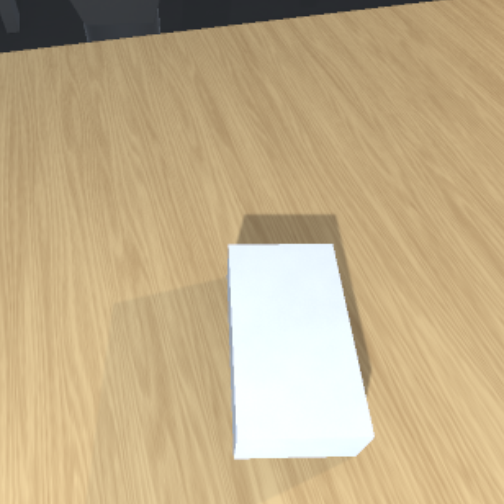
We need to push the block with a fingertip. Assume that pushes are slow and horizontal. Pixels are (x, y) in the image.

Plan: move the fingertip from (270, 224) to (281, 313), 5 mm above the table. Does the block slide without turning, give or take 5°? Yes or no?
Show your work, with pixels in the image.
In the image, it goes mostly down.
The center of mass is at (287, 342). Projected to the push's height, it's at (284, 351).
The push's line passes through the center of mass.
Pushing down, through the center of mass, slides it with almost no turn.
Answer: Yes
